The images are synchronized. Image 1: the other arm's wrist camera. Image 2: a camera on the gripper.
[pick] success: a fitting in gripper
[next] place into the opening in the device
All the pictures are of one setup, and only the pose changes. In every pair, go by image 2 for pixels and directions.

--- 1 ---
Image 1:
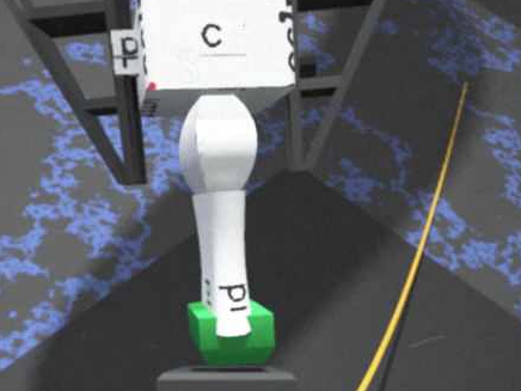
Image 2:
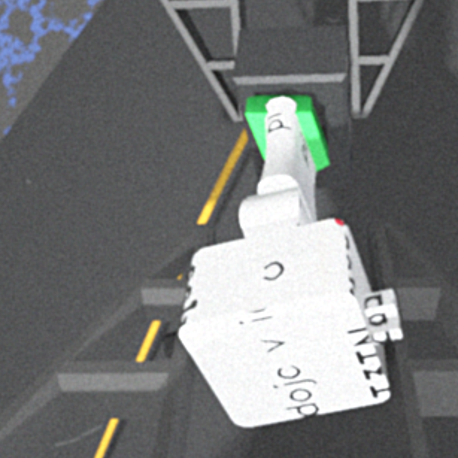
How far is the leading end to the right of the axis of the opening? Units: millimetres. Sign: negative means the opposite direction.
-0.7
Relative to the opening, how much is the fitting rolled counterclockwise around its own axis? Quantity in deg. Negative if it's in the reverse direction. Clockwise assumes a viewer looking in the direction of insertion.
12
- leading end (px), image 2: [291, 120]
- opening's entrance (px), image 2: [294, 126]

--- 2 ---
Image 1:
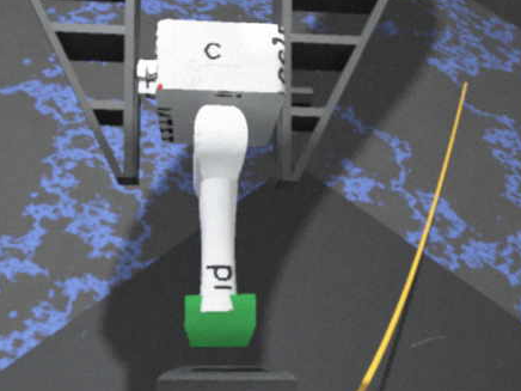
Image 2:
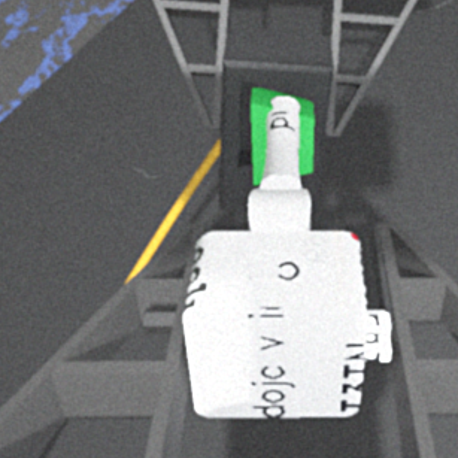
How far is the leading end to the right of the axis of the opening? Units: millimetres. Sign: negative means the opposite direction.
2.5
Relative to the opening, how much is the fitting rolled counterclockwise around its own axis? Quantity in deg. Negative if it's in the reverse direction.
4
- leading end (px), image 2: [283, 120]
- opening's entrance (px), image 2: [271, 127]

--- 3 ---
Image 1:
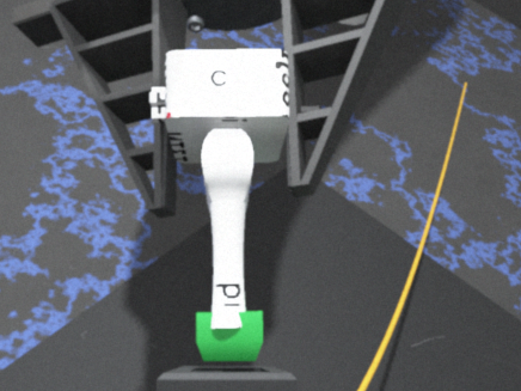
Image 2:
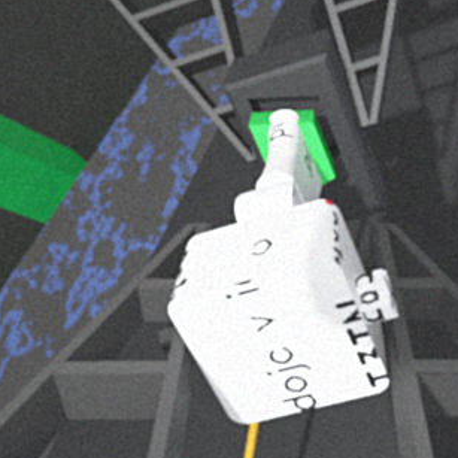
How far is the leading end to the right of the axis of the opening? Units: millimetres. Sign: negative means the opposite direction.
-0.2
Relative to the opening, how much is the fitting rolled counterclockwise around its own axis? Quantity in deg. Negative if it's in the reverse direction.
0
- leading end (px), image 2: [297, 137]
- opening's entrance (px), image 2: [298, 134]

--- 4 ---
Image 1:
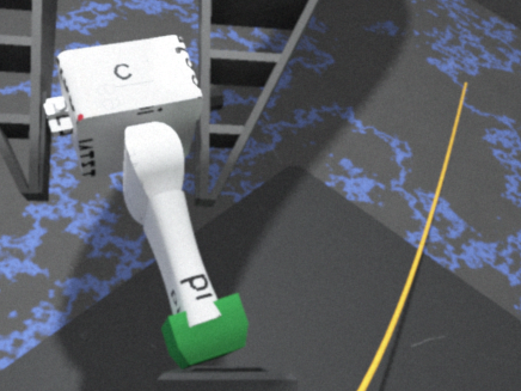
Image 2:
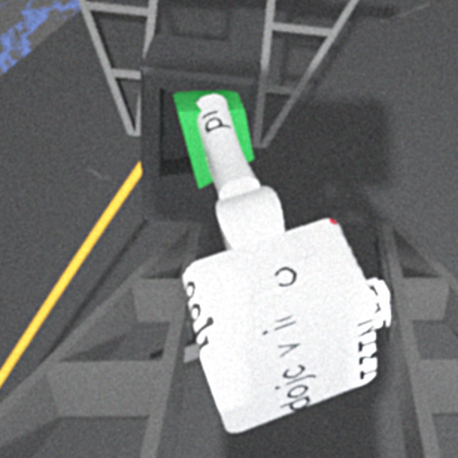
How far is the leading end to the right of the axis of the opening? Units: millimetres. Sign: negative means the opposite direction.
2.6
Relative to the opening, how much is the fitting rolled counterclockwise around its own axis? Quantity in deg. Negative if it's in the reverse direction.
13
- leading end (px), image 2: [209, 116]
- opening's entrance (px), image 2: [193, 137]

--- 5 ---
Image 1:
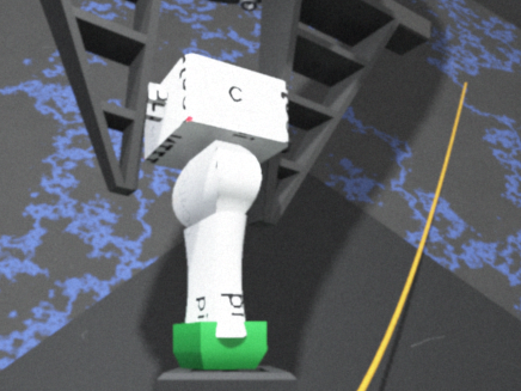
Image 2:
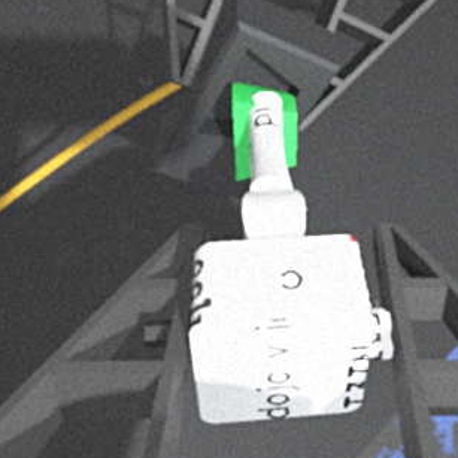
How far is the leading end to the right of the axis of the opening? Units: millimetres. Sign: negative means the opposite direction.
2.2
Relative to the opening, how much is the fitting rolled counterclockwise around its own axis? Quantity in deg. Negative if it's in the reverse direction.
29
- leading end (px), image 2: [263, 113]
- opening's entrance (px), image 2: [252, 104]

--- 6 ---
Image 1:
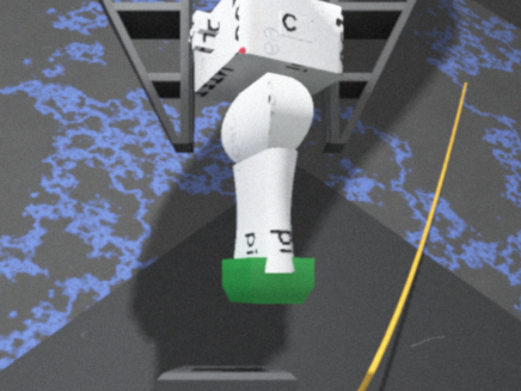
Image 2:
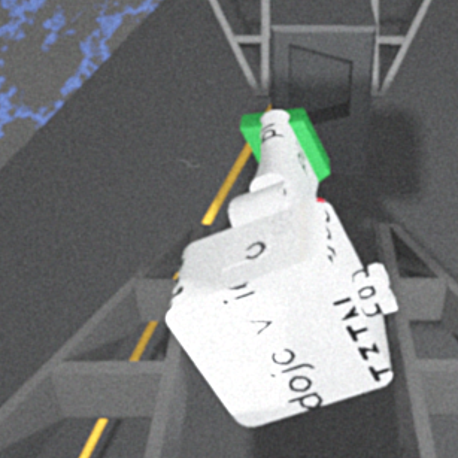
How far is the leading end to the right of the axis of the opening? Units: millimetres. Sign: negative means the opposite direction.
-7.1
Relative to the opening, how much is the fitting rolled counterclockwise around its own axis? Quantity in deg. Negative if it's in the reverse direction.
25
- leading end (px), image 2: [290, 136]
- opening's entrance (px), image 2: [320, 89]
